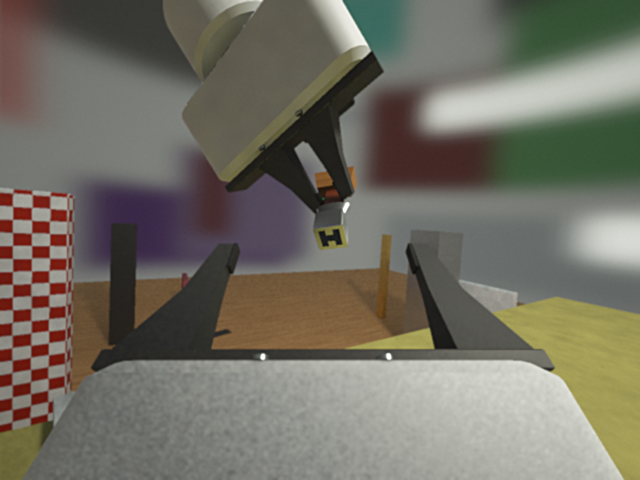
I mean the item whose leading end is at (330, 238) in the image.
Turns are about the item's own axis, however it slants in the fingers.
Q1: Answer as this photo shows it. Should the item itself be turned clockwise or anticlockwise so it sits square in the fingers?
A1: anticlockwise
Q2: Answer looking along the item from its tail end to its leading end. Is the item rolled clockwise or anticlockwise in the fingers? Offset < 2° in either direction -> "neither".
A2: anticlockwise
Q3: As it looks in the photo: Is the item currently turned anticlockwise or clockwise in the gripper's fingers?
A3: clockwise
